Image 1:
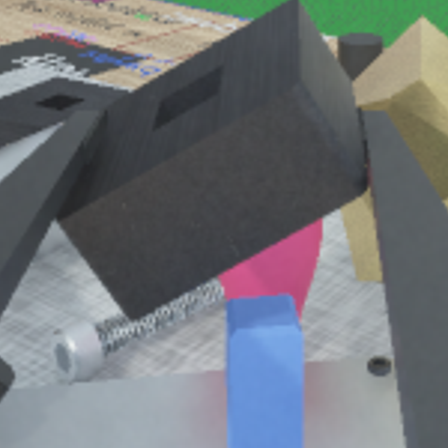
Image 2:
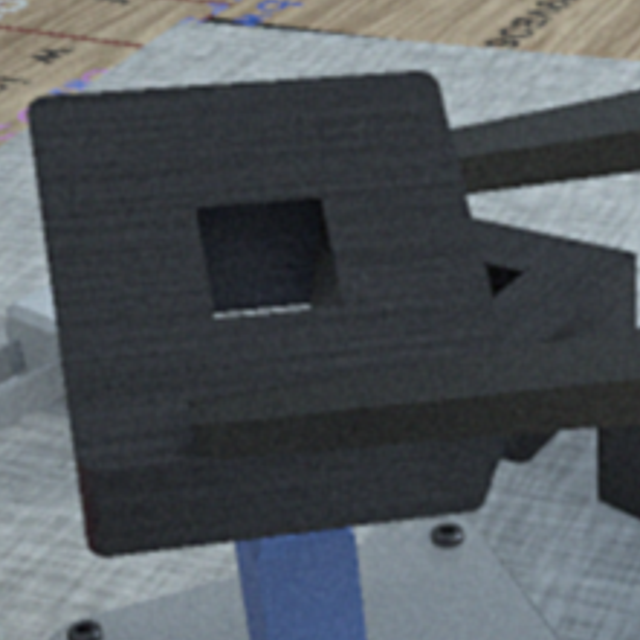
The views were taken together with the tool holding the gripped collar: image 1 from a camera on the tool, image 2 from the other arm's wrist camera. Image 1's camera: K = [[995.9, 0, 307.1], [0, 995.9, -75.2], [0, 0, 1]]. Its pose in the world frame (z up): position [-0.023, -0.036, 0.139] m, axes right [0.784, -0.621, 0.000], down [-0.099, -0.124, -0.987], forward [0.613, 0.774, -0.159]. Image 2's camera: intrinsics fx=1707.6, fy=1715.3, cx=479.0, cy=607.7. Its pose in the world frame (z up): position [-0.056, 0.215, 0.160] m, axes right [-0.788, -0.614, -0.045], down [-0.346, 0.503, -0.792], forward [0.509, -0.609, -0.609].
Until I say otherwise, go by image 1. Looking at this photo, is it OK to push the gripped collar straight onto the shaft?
Not yet. Swing the gripped collar's top 31 deg right and 3 deg to the far side, pivoting on its bottom. Twist it 9 deg counterclockwise, as seen from its top. Move the gripped collar 1.6 mm right and 1.0 mm to the near side. Then guide it straight on.
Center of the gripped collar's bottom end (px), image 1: [252, 190]
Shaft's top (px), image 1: [262, 311]
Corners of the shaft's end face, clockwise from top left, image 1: [231, 298], [287, 294], [294, 324], [236, 329]
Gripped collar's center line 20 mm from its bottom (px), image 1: [190, 99]
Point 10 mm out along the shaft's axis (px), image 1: [262, 258]
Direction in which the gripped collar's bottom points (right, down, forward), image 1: [0.52, 0.83, 0.21]
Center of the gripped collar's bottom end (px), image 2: [261, 360]
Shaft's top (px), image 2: [289, 514]
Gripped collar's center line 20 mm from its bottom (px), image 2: [268, 259]
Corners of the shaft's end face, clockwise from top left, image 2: [238, 503], [316, 483], [342, 525], [261, 546]
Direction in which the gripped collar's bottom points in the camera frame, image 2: [-0.15, 0.39, 0.91]
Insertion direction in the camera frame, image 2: [0.04, 0.79, 0.61]
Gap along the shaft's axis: 22.2 mm
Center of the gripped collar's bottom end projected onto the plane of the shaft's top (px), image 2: [284, 522]
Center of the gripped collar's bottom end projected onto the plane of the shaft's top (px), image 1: [253, 308]
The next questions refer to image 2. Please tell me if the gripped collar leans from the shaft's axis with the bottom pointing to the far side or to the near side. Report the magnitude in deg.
Far side, 31 deg
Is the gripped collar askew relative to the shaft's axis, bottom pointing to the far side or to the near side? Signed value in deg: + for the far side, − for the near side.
31
